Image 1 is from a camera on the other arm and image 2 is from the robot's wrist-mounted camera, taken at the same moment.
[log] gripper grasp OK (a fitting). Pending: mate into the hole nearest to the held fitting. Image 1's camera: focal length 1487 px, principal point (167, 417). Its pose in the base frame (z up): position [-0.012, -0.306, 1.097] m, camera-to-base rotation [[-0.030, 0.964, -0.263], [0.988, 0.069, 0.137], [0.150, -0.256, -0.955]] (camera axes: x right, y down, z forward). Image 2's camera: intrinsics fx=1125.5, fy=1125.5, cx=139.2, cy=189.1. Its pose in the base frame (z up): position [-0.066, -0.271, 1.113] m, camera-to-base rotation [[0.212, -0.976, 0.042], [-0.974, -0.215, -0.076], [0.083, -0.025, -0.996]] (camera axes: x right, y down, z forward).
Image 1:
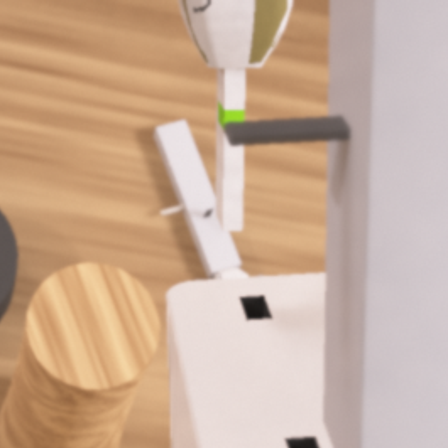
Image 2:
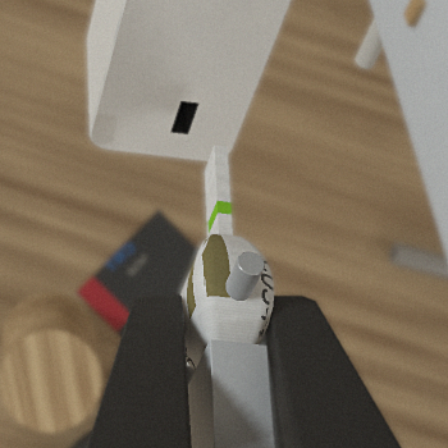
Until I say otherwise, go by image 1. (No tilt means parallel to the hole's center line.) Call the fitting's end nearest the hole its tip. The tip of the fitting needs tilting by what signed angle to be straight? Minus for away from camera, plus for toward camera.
-5°
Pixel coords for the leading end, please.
(228, 223)
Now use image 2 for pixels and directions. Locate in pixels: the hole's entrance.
(184, 117)
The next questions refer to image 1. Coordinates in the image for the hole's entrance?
(255, 307)
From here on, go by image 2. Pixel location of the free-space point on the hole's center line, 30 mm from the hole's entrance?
(209, 336)
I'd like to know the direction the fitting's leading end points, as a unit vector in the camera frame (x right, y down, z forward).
[0.00, -0.78, 0.63]
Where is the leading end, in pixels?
(215, 158)
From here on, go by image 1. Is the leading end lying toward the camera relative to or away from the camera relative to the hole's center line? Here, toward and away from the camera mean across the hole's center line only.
toward
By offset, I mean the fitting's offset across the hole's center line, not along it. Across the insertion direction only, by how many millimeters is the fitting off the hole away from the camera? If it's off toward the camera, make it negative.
-2.3 mm
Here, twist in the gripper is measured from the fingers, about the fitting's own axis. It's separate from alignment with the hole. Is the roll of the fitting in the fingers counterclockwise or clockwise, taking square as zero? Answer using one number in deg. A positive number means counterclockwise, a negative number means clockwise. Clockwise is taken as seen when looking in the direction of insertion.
-12
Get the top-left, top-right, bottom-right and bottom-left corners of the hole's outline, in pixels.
(239, 296), (263, 295), (271, 318), (247, 320)
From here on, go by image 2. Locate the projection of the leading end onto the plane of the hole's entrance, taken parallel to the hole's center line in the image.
(209, 107)
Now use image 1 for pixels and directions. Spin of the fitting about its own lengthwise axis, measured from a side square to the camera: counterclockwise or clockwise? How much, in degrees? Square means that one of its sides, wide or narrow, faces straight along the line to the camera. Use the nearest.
counterclockwise, 8°
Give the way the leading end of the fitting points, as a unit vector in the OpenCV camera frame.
[0.00, 0.92, 0.38]
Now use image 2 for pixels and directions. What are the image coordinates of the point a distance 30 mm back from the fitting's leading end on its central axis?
(228, 410)
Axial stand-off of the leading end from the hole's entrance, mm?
8.0 mm
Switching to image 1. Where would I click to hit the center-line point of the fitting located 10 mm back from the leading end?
(230, 92)
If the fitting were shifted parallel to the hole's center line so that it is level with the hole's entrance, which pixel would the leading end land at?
(230, 319)
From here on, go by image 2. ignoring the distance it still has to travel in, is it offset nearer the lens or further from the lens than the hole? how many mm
nearer the lens, 1.2 mm
